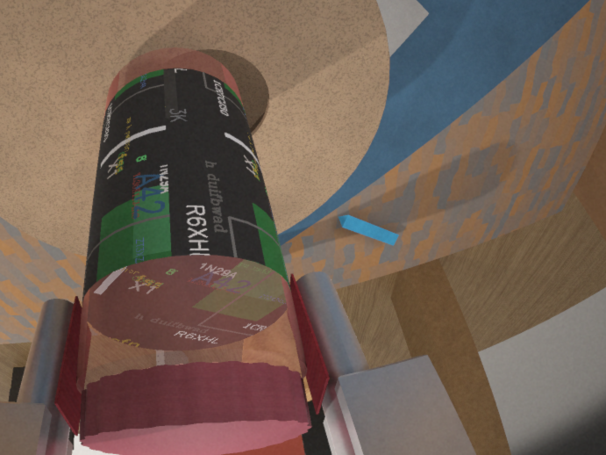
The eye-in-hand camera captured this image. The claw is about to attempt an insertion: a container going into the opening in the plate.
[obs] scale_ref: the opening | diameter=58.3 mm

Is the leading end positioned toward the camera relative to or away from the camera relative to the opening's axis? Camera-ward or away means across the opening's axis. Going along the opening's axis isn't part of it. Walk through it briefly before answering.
Leading end at (173, 104), opening at (205, 107)
Gap along the axis ≈ 4.9 mm
Pushed straight in, it lands at (172, 97)
Its miss has a component of 14.6 px toward the camera
Scale that way ≈ 1.86 px/mm
Offset = 14.6 / 1.86 = 7.8 mm
=> toward
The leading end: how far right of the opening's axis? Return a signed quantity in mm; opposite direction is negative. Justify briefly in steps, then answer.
Leading end at (173, 104), opening at (205, 107)
Gap along the axis ≈ 4.9 mm
Pushed straight in, it lands at (172, 97)
Its miss has a component of 30.7 px left
Scale that way ≈ 2.29 px/mm
Offset = 30.7 / 2.29 = 13.4 mm
=> -13.4
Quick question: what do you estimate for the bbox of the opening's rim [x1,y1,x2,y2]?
[139, 49, 269, 156]
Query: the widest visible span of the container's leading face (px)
122 px
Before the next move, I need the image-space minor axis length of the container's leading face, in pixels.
100 px
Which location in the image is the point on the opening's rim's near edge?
(198, 50)
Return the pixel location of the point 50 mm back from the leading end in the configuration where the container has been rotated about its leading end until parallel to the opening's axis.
(181, 190)
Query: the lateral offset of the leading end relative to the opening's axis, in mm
15.6 mm
